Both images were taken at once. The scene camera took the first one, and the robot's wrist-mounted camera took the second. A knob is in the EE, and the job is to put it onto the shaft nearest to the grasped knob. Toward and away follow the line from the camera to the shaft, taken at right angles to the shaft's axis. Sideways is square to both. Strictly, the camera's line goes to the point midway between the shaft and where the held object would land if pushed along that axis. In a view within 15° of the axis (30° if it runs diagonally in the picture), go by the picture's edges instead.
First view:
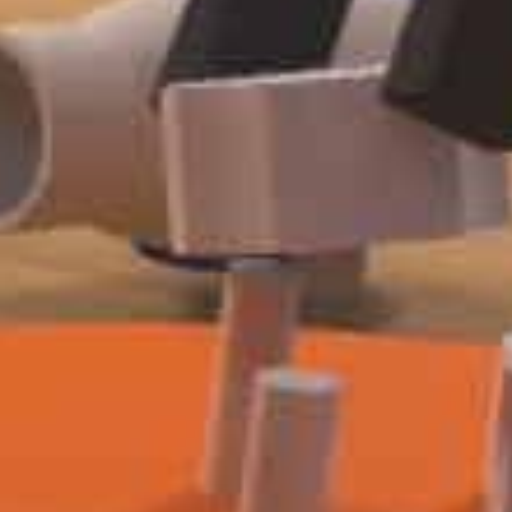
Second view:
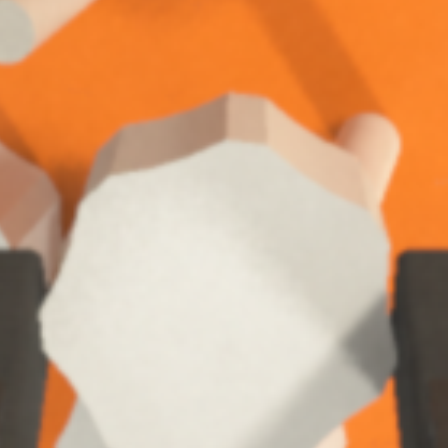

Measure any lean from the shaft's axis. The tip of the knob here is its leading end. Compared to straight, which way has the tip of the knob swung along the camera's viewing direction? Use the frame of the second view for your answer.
Away from the camera
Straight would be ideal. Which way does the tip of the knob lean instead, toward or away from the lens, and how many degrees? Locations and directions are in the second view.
Away from the lens, 9.9°
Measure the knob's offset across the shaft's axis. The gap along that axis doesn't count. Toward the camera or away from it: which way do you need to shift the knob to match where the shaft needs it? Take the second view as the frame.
Toward
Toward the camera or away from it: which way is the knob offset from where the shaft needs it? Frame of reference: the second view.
Away
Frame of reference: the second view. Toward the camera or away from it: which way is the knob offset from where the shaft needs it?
Away
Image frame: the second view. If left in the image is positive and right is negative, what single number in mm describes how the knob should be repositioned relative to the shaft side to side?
-9.3 mm
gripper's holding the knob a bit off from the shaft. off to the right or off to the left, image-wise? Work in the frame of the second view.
to the left
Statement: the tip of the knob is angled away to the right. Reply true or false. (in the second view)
false
